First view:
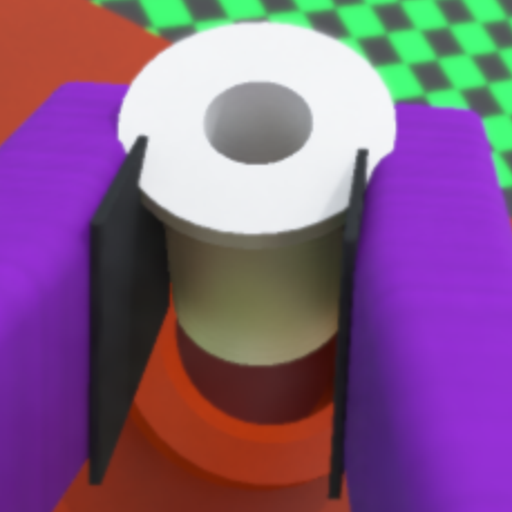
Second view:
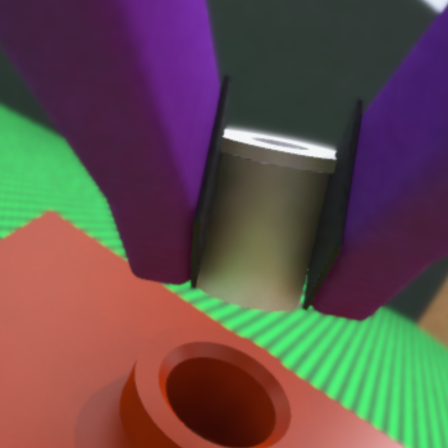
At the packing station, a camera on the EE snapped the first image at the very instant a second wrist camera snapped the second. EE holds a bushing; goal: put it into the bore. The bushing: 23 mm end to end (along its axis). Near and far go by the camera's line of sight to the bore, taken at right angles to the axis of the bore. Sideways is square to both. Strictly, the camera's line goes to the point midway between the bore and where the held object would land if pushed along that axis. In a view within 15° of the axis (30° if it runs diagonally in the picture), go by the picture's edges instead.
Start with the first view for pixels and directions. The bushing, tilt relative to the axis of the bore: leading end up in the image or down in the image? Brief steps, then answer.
Leading end at [262, 287]
20 mm back along its center line: [259, 147]
If it were straight, that would be at [302, 240]
The difference has a component of 95.6 px up in the image
At about 12.27 px/mm, that's 95.6 / 12.27 = 7.8 mm
Its tail end leans asin(7.8 / 20) = 23° that way, so its leading end points down in the image
Final answer: down
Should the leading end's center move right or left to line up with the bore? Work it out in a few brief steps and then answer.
Leading end at [262, 287], bore at [274, 325]
Gap along the axis ≈ 20.8 mm
Pushed straight in, it lands at [231, 325]
Its miss has a component of 43.8 px left
Scale that way ≈ 9.81 px/mm
Offset = 43.8 / 9.81 = 4.5 mm
Final answer: right
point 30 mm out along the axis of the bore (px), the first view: [331, 268]
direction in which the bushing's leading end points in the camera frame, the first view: [-0.08, 0.67, 0.74]
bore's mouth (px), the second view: [225, 393]
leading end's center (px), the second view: [248, 294]
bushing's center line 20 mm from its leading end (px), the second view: [275, 165]
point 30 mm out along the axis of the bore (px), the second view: [300, 258]
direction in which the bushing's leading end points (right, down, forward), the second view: [-0.18, 0.96, 0.21]
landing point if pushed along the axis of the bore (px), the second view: [200, 385]
